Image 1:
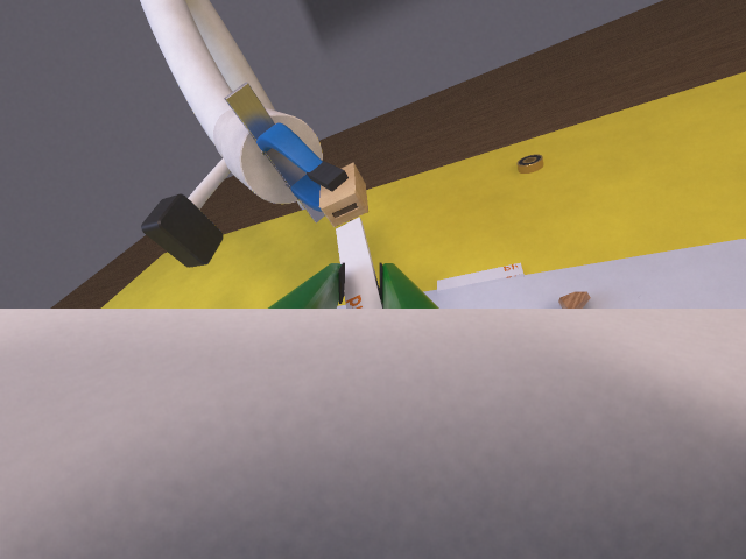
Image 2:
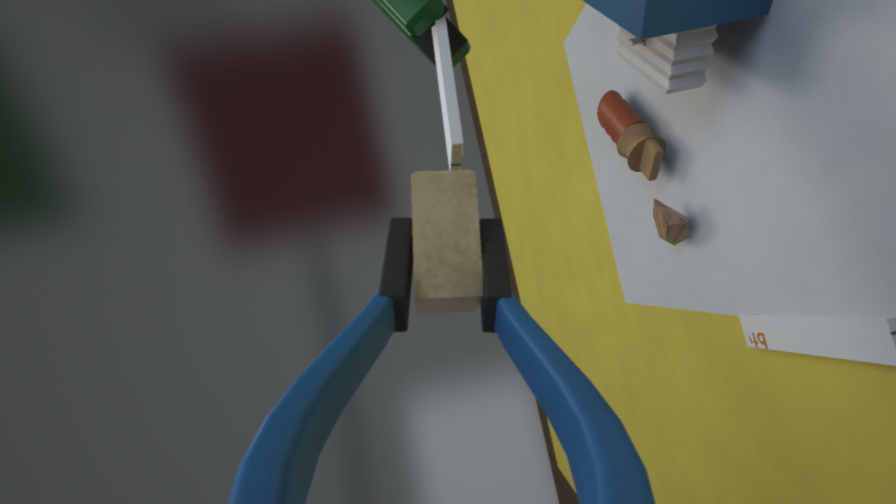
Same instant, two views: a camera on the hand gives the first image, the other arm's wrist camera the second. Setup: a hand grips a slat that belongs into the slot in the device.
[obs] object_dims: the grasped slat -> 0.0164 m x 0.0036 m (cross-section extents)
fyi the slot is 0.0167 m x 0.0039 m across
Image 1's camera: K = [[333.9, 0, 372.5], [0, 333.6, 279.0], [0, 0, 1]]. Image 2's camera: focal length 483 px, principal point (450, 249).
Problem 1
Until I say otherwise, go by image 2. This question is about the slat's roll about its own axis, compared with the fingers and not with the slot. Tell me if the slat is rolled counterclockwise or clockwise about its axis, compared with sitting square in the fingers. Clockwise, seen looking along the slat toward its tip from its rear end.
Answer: counterclockwise
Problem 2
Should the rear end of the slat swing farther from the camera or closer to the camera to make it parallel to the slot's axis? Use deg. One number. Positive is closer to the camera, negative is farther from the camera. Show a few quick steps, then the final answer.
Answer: Tip at (456, 159)
50 mm back along its center line: (440, 39)
If it were straight, that would be at (448, 26)
The difference has a component of 11.5 px farther from the camera
At about 2.05 px/mm, that's 11.5 / 2.05 = 5.6 mm
Its rear end leans asin(5.6 / 50) = 6° that way, so its tip points closer to the camera
Final answer: 6
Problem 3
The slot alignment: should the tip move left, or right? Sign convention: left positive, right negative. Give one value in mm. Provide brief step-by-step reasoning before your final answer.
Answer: Tip at (456, 159), slot at (443, 187)
Gap along the axis ≈ 9.3 mm
Pushed straight in, it lands at (458, 187)
Its miss has a component of 15.0 px right
Scale that way ≈ 3.26 px/mm
Offset = 15.0 / 3.26 = 4.6 mm
Final answer: 4.6
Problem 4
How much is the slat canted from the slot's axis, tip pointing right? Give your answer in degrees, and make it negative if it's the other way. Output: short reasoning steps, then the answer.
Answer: Tip at (456, 159)
50 mm back along its center line: (440, 39)
If it were straight, that would be at (448, 26)
The difference has a component of 8.8 px left
At about 2.88 px/mm, that's 8.8 / 2.88 = 3.1 mm
Its rear end leans asin(3.1 / 50) = 4° that way, so its tip points right
Final answer: 4
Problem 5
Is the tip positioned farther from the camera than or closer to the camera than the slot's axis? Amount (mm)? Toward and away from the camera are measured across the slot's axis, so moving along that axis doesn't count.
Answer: farther, 0.4 mm
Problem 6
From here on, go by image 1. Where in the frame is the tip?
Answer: (348, 225)
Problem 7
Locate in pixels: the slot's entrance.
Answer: (345, 210)
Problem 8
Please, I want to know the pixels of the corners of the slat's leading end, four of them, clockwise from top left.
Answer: (335, 228), (359, 216), (362, 221), (338, 233)
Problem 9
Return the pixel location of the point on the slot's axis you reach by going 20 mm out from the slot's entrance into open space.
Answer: (345, 230)
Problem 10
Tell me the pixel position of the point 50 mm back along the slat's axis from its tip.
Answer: (358, 275)
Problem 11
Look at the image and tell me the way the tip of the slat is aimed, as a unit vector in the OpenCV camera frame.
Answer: [-0.15, -0.63, 0.76]
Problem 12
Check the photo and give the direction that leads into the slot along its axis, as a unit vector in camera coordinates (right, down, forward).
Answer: [-0.07, -0.71, 0.70]
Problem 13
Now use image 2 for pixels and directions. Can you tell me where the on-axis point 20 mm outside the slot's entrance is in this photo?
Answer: (440, 129)
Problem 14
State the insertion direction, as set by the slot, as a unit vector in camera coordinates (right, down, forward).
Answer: [0.05, 0.96, -0.28]
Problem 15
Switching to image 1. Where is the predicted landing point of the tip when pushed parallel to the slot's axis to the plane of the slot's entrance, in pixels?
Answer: (348, 216)
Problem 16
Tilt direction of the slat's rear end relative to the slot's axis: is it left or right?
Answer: right
